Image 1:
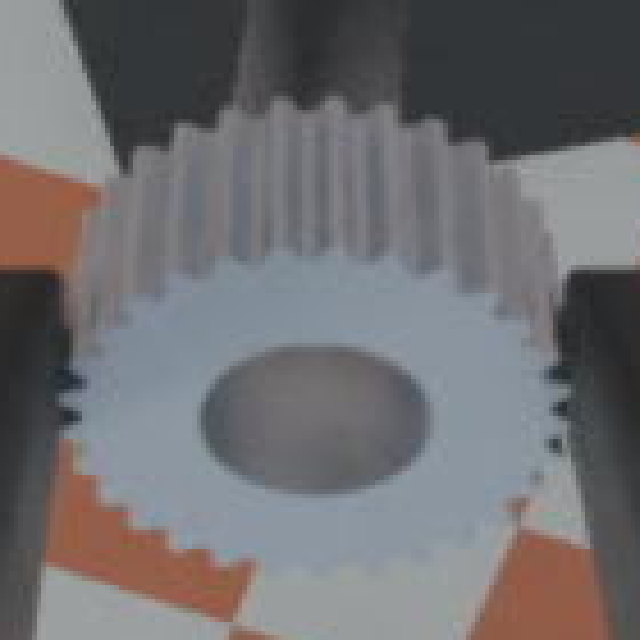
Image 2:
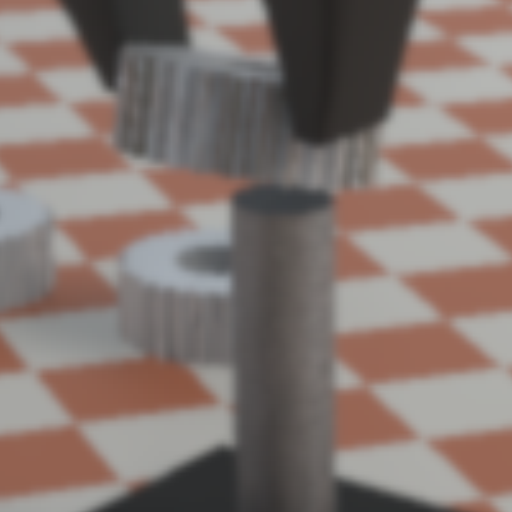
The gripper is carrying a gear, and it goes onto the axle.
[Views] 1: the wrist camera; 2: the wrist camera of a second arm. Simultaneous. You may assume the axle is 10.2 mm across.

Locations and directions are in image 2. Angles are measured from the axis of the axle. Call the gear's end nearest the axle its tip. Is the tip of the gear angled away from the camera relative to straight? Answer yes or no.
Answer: no
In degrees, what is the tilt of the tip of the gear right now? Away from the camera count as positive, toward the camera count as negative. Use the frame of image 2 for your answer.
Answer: -11°
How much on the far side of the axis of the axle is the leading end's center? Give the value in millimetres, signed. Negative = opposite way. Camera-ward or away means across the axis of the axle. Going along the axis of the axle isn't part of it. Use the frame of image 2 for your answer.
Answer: -1.4
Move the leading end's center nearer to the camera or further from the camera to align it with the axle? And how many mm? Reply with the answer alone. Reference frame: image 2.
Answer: further, 1.4 mm
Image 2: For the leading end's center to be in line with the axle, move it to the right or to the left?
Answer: right
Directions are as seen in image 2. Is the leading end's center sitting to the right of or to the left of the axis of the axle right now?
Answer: left
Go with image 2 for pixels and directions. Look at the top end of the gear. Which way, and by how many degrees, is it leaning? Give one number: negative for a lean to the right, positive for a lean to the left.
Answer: -8°
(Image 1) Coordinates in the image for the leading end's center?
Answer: (314, 269)
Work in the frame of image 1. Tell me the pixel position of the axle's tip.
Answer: (298, 282)
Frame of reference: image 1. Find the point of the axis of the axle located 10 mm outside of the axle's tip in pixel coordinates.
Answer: (285, 408)
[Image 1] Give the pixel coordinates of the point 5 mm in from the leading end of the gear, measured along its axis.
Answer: (315, 349)
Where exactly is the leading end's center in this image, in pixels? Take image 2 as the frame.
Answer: (244, 165)
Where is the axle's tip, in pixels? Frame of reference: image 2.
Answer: (282, 198)
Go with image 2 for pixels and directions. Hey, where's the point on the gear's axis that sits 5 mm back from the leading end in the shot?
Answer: (250, 112)
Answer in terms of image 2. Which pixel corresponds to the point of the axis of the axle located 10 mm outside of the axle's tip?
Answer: (281, 96)
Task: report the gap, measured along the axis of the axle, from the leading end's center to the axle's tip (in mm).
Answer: 3.7 mm
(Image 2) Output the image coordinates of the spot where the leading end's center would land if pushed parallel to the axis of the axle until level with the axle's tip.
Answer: (245, 202)
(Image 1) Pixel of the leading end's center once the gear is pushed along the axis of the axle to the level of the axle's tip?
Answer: (318, 225)
